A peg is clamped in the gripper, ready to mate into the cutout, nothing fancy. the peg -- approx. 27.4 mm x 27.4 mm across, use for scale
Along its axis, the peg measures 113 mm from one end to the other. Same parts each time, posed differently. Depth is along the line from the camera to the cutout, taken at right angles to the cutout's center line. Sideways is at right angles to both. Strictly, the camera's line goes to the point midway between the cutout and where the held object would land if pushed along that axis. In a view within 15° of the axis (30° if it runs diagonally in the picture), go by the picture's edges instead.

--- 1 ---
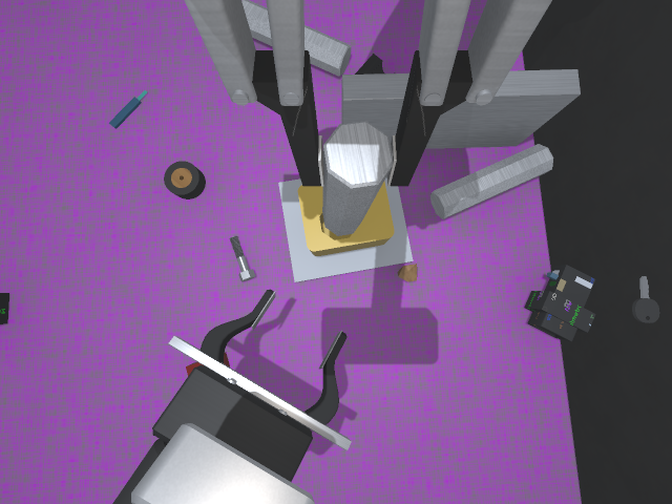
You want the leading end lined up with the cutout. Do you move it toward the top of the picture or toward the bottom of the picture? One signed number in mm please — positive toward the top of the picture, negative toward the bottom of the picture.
3.3

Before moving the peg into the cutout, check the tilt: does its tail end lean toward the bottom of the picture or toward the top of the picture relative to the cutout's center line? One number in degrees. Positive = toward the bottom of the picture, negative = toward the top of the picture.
-1

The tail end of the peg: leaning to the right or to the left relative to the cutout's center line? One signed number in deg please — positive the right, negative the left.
3

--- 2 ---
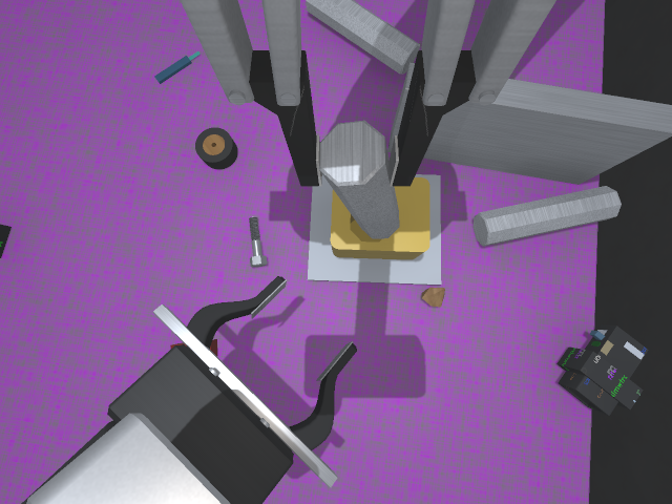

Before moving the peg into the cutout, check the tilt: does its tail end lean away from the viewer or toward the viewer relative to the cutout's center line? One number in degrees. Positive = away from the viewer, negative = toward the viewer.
-4

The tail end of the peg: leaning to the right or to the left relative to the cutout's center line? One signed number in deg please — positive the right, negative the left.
-11

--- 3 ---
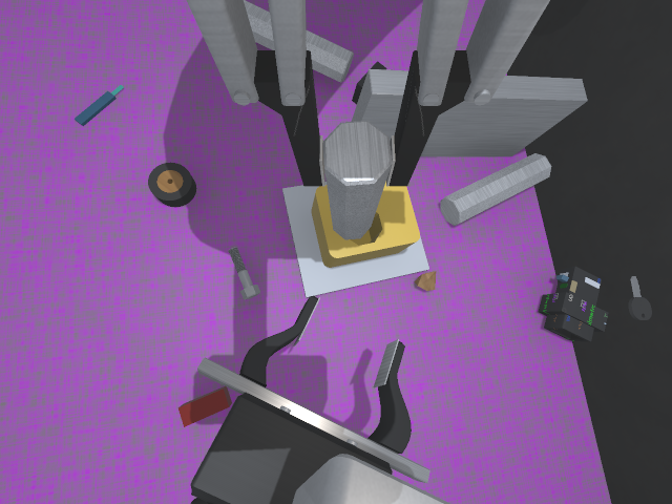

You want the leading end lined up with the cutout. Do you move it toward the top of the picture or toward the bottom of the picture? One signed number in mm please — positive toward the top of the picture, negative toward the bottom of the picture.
-0.1

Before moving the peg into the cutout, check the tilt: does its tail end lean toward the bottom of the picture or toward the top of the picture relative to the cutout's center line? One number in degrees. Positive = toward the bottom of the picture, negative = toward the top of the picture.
3

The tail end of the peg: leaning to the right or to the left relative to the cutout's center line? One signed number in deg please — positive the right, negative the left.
-10
